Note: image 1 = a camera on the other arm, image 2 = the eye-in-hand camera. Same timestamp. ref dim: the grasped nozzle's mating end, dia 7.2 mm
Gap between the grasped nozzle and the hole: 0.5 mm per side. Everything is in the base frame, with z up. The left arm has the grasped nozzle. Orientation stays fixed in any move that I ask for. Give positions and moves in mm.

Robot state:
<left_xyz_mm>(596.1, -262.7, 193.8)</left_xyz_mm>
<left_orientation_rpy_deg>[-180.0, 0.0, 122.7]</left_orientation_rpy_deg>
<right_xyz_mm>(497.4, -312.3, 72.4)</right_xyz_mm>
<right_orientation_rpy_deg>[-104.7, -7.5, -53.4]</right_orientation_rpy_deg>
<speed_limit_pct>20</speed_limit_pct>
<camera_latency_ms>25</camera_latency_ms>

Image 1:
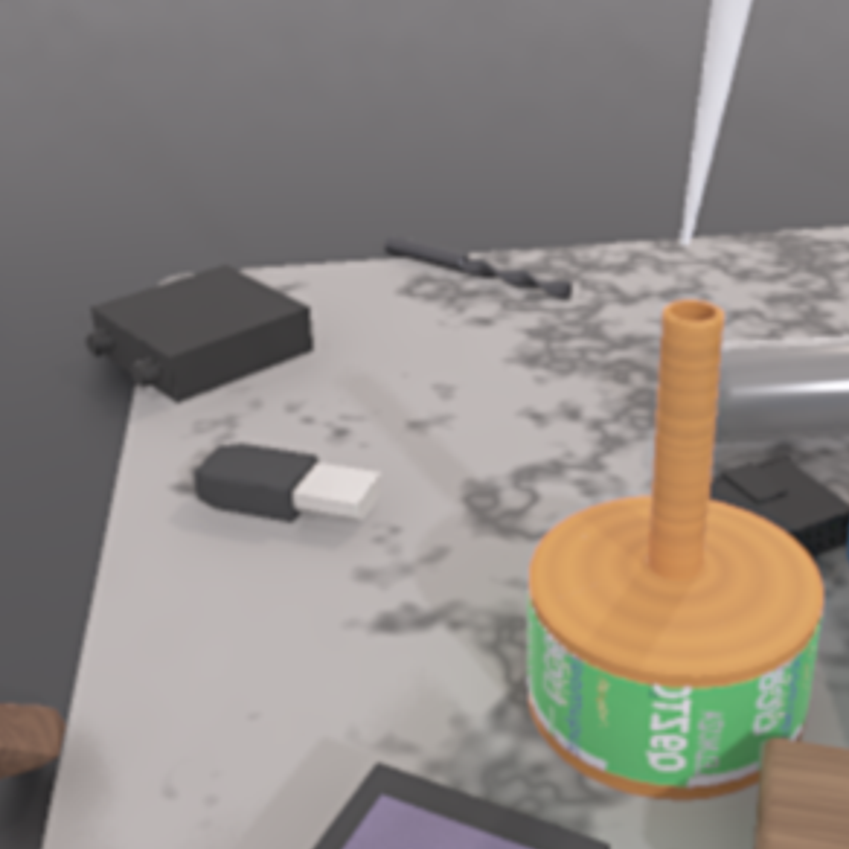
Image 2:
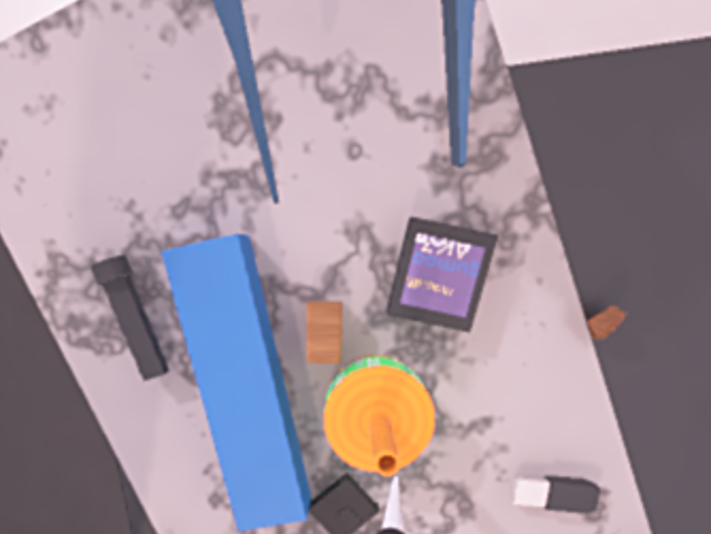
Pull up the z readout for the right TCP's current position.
72.4
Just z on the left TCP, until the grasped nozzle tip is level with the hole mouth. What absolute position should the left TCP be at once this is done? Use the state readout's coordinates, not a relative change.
(596.1, -262.7, 181.1)
